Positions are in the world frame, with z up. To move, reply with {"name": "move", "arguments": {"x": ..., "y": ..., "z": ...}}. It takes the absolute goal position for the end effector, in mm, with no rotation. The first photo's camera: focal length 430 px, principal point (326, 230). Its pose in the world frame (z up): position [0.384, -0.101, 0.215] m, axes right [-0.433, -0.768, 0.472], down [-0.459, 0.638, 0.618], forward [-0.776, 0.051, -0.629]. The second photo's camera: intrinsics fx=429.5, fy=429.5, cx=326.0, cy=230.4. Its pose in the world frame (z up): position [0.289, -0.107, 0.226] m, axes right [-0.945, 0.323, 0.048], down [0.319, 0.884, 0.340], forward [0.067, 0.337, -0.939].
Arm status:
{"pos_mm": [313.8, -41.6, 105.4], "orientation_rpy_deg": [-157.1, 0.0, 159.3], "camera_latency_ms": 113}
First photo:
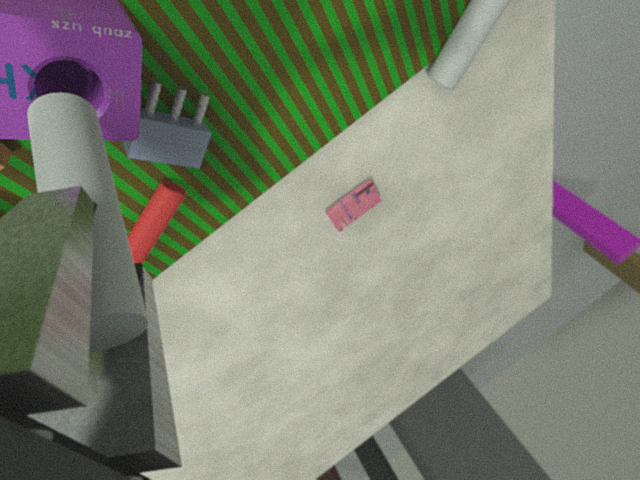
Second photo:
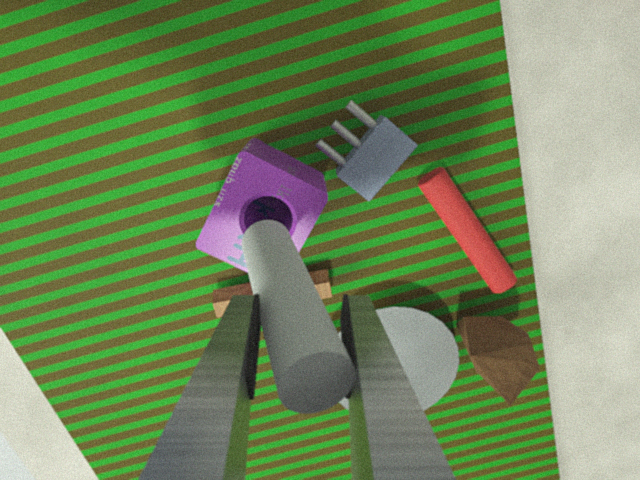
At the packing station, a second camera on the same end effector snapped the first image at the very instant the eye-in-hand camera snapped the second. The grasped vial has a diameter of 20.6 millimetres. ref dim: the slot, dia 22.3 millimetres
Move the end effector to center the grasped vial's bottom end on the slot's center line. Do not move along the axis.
{"name": "move", "arguments": {"x": 312.6, "y": -45.6, "z": 105.4}}
